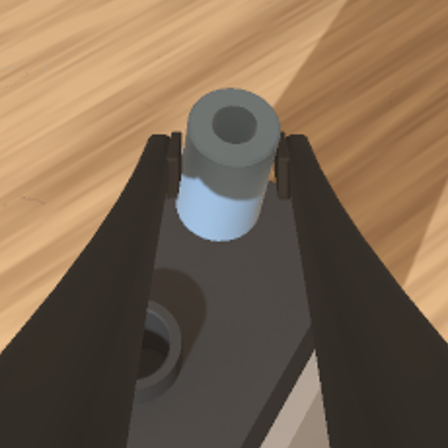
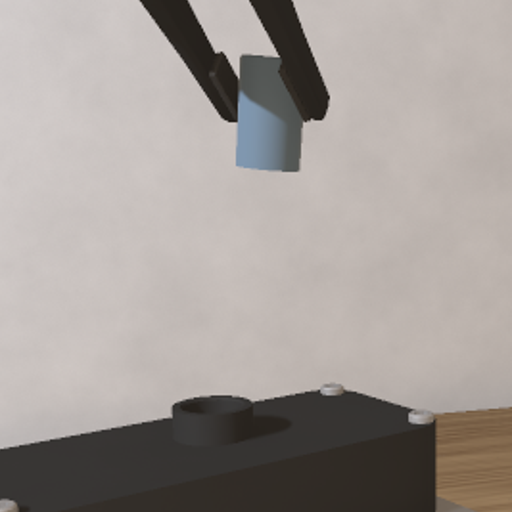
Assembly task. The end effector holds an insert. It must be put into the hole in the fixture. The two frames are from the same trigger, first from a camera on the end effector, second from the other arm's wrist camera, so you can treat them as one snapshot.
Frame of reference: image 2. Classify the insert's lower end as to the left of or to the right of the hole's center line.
Right
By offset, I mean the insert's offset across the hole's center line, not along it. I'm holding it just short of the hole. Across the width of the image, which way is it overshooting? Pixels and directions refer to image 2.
To the right.
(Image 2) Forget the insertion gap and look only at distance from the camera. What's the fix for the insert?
Move it away from the camera.
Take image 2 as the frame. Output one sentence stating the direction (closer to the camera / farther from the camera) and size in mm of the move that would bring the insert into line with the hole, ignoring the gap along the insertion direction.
Move it 8.1 mm farther from the camera.
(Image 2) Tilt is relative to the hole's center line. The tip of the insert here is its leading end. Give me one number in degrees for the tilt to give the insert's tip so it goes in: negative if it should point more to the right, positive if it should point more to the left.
-6°
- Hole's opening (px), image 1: (134, 342)
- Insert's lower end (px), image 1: (218, 202)
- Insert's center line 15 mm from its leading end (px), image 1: (228, 153)
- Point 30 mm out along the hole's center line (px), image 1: (123, 276)
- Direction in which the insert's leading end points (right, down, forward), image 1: [-0.11, 0.65, 0.75]
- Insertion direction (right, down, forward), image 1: [0.00, 0.65, 0.76]
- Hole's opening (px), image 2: (212, 405)
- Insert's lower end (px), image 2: (267, 168)
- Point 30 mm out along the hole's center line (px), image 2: (204, 280)
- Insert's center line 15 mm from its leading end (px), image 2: (271, 96)
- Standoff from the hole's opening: 5.54 cm
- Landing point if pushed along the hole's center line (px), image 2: (279, 410)
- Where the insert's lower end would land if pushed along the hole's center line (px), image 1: (220, 339)
